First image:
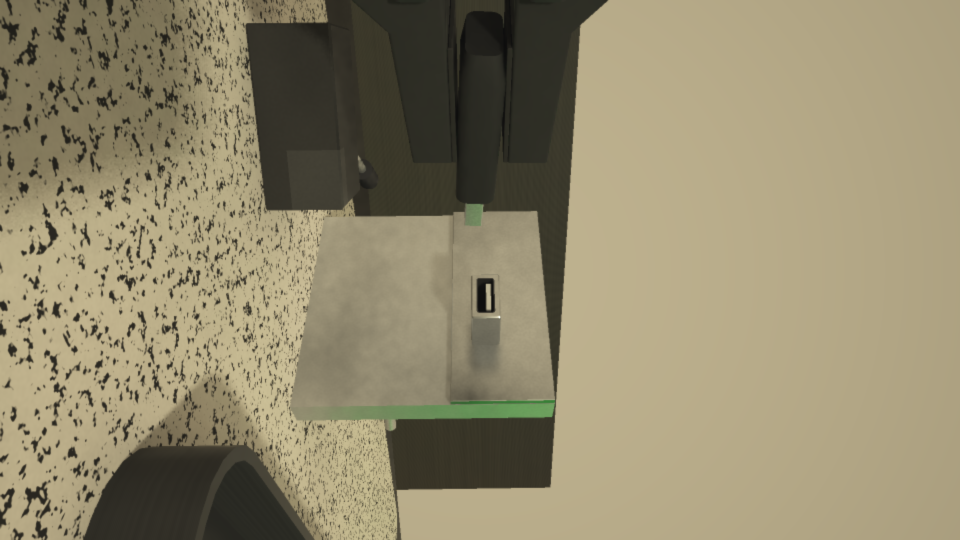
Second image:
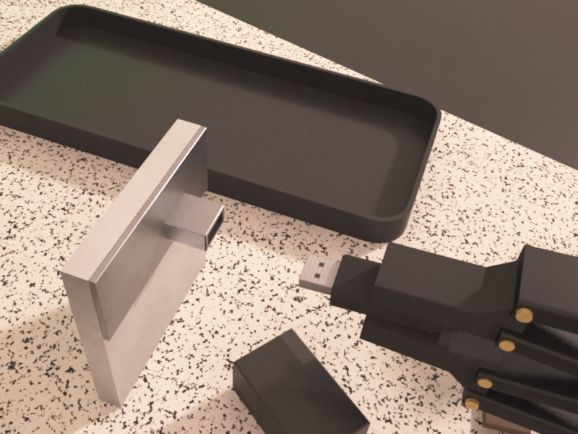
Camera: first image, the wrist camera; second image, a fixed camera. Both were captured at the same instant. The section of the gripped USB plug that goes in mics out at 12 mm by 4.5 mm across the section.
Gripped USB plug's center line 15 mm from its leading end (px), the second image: (345,281)
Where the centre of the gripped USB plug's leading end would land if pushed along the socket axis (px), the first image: (474,286)
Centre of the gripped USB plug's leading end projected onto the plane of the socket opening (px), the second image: (211,240)
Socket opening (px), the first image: (485,295)
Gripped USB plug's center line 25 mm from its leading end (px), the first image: (477,138)
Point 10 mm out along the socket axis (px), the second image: (241,236)
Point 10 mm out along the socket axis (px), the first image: (485,275)
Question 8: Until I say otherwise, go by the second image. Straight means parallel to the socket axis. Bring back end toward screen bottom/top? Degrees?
Toward screen bottom, 3°
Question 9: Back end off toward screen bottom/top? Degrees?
Toward screen top, 3°
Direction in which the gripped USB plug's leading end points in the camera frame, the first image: [-0.05, 0.59, 0.81]
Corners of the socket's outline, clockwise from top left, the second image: (222,211), (222,221), (208,244), (208,235)
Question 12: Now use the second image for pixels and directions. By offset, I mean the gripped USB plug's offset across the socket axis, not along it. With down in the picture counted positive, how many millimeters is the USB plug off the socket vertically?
4.7 mm
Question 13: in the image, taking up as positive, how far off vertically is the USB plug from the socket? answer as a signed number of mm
-4.7 mm
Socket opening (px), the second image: (215,228)
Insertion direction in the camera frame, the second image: [-0.94, -0.29, 0.18]
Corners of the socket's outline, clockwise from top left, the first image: (477,279), (493,278), (494,311), (477,312)
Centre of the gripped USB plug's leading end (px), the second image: (303,270)
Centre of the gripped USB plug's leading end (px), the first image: (473,209)
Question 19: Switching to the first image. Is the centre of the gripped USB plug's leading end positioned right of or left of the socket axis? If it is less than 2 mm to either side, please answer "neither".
Left
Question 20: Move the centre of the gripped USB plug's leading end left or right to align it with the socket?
Right
